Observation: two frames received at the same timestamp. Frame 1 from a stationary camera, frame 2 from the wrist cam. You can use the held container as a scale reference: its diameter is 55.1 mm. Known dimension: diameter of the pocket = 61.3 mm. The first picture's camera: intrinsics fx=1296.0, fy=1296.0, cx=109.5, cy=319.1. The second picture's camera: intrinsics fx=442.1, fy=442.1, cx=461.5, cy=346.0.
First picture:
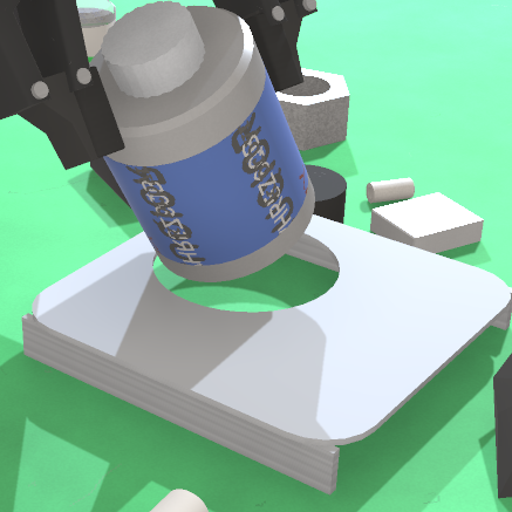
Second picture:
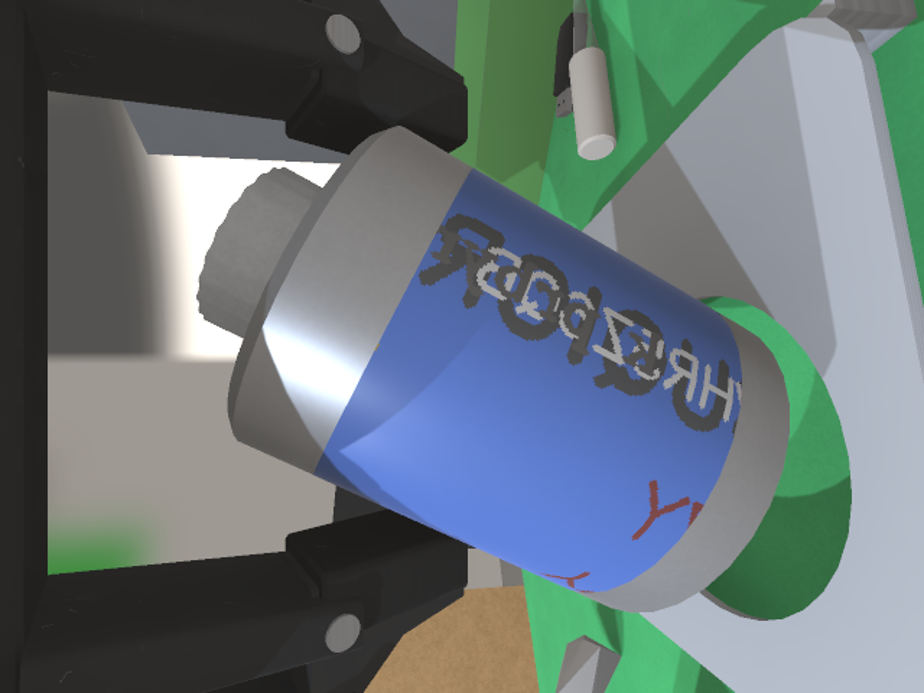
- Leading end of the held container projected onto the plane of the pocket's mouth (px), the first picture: (233, 257)
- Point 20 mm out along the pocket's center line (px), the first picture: (247, 209)

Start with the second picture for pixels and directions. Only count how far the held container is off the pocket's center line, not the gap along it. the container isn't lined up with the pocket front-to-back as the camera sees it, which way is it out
forward, toward the camera

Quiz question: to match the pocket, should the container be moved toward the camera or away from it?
Away from it
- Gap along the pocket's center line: 14 mm
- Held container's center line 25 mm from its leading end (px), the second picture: (542, 396)
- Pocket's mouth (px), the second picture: (702, 445)

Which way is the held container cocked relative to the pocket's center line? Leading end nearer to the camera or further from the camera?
Further

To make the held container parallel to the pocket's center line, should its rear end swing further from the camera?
Yes
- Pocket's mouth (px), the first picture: (245, 264)
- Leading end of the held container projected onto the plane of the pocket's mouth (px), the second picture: (722, 452)
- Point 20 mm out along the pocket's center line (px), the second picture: (609, 448)
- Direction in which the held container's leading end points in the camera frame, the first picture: [0.38, 0.61, 0.69]
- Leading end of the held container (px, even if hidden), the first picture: (234, 220)

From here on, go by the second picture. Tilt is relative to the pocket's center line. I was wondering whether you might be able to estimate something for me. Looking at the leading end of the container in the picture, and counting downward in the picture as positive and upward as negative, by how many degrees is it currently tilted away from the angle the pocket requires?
+26°
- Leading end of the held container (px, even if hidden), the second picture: (655, 455)
